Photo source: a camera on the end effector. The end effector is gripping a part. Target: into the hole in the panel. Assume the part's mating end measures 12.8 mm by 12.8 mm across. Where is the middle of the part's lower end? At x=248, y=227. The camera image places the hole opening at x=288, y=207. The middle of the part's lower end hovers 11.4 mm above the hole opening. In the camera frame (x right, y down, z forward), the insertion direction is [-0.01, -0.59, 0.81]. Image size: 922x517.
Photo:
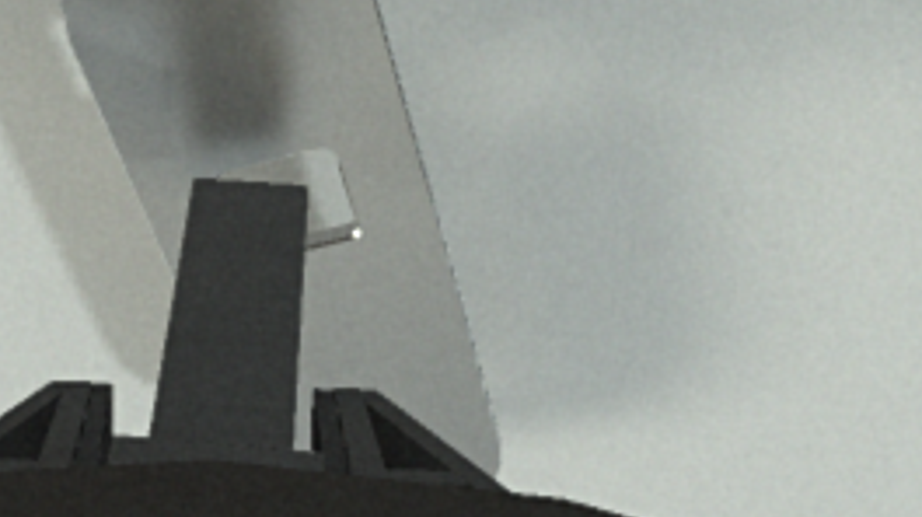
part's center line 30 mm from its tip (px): x=226, y=426
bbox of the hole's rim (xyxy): [214, 148, 360, 262]
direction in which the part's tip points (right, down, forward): [0.11, -0.55, 0.83]
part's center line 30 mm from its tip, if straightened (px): x=263, y=437
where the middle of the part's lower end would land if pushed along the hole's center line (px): x=244, y=163
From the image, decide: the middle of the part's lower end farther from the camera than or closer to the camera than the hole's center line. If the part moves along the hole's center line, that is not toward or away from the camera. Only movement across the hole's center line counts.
closer
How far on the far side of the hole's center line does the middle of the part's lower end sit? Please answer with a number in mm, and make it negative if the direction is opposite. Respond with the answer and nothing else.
-7.3
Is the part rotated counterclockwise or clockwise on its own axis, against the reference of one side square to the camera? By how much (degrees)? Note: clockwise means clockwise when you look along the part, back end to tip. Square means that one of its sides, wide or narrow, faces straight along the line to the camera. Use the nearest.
counterclockwise, 3°
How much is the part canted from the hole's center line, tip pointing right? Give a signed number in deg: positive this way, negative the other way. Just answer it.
7
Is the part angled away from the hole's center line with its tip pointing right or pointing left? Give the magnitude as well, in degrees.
right, 7°
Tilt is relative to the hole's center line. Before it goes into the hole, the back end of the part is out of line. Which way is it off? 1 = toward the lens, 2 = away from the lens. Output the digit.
1
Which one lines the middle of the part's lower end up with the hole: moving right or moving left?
right
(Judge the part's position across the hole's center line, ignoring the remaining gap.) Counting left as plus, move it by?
-4.8 mm
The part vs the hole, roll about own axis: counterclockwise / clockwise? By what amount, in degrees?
clockwise, 18°
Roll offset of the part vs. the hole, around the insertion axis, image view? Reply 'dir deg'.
cw 18
